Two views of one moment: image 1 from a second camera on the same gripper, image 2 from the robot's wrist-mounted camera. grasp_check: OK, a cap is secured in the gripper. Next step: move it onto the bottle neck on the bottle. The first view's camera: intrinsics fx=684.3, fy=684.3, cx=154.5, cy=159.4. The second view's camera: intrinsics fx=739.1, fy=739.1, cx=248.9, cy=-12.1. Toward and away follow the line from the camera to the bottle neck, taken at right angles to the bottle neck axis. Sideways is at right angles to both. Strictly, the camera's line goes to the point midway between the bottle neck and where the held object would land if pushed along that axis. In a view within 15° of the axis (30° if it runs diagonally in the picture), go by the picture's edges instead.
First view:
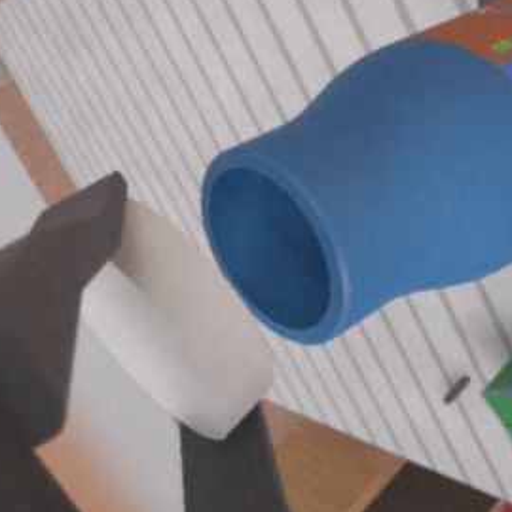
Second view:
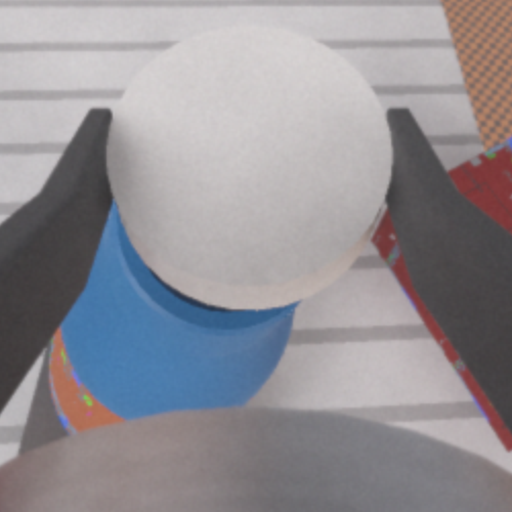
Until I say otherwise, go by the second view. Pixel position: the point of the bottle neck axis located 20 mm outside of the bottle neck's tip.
(243, 180)
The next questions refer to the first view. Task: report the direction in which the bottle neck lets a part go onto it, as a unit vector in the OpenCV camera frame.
[0.82, -0.34, 0.46]
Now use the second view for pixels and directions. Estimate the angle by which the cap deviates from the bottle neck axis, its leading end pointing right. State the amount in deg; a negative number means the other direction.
12
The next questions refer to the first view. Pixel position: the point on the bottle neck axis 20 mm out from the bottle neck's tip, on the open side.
(192, 288)
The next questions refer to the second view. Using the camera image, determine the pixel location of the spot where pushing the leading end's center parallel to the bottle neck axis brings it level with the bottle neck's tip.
(223, 217)
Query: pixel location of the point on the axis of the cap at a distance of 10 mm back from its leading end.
(249, 147)
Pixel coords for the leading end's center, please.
(249, 171)
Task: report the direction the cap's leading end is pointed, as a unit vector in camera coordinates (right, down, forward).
[0.00, 0.63, 0.77]
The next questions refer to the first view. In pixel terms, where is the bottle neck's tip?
(264, 249)
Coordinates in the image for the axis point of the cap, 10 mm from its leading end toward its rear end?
(142, 326)
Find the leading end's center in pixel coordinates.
(178, 294)
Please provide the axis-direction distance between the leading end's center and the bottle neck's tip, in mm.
23.6 mm
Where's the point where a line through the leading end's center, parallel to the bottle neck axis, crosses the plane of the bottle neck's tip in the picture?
(263, 248)
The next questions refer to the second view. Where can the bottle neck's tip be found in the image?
(222, 218)
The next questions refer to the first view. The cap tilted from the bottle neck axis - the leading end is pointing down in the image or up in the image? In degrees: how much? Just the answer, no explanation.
Up, 13°
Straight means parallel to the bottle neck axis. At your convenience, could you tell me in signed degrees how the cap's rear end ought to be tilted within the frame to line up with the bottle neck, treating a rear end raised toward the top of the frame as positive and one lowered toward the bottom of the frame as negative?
+13°
